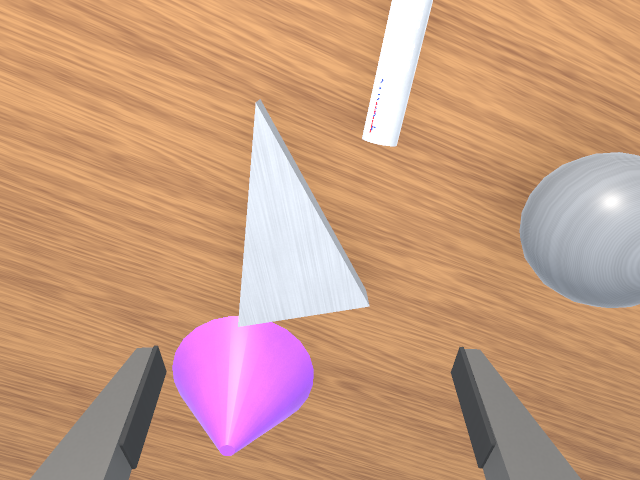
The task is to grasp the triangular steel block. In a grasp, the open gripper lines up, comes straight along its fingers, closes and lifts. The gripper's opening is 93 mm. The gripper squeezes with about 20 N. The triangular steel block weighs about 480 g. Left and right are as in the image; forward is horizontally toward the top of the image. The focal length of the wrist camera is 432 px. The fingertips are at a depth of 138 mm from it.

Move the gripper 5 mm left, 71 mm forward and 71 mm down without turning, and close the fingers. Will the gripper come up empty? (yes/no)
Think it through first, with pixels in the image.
Open fingertips: (181, 101) and (410, 105)
Their height above the table: 21 mm
Way in: clear.
Between the pads: nothing. They close 3 mm short of it.
Answer: yes
